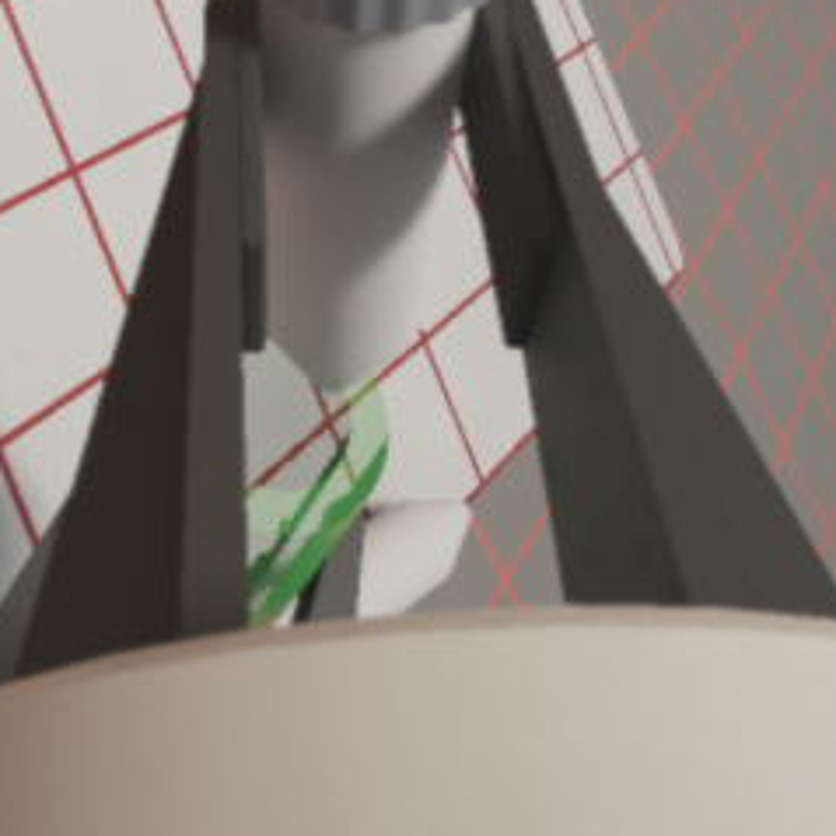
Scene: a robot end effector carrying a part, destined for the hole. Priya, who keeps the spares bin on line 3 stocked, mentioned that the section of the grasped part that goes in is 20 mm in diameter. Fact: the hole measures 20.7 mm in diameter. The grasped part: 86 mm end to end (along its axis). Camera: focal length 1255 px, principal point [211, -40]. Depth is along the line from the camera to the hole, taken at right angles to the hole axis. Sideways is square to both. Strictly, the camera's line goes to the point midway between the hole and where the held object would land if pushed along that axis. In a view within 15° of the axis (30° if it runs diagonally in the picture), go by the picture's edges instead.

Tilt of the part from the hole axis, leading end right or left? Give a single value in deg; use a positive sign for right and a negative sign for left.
13
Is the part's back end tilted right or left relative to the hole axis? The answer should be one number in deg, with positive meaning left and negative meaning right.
13
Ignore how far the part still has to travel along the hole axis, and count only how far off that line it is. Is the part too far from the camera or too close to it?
Too far from the camera, by 6 mm.
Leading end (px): [332, 375]
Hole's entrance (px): [274, 411]
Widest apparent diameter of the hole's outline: 164 px
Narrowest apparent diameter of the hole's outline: 141 px
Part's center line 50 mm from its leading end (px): [353, 127]
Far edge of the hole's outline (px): [309, 352]
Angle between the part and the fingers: 90 deg
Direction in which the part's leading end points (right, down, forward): [0.02, 0.73, 0.68]
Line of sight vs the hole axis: 30 deg
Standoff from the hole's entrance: 0.006 m
